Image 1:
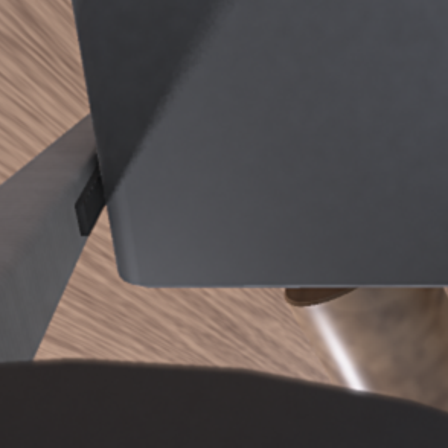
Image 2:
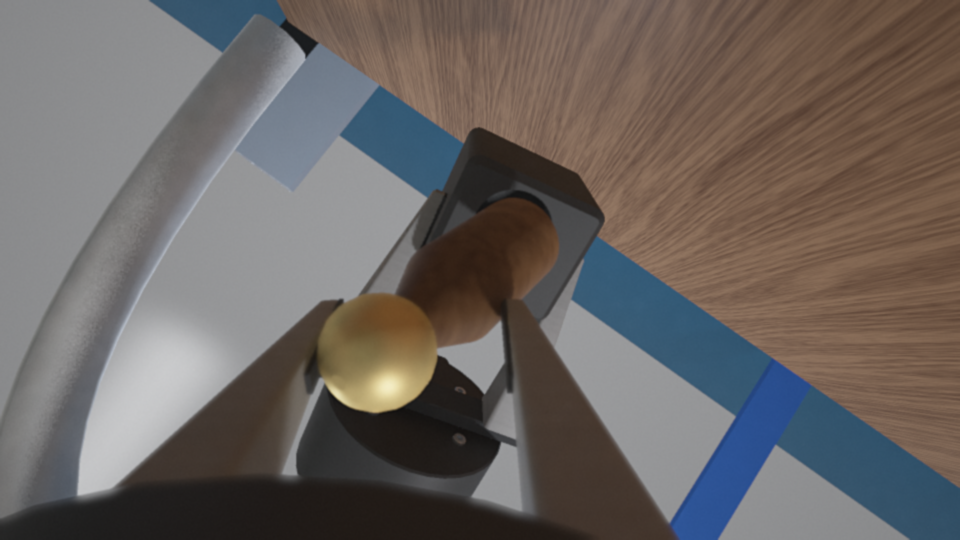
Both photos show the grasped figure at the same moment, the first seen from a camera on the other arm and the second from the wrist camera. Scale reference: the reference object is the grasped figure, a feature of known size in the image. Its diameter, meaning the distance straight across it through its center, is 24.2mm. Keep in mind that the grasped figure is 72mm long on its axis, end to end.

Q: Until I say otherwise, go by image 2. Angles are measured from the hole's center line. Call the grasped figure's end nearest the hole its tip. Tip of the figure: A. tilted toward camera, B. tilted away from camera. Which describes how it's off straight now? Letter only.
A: B
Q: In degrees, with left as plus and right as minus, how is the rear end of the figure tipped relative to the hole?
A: +28°
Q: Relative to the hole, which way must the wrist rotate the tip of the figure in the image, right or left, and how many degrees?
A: Left, 28 degrees
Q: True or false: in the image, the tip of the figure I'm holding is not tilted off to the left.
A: True
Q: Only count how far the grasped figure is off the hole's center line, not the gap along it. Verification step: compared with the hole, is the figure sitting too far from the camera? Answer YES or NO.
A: NO
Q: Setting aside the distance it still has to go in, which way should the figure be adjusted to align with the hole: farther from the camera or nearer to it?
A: Farther
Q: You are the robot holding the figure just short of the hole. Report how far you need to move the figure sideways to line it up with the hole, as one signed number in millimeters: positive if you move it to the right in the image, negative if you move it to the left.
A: -1 mm
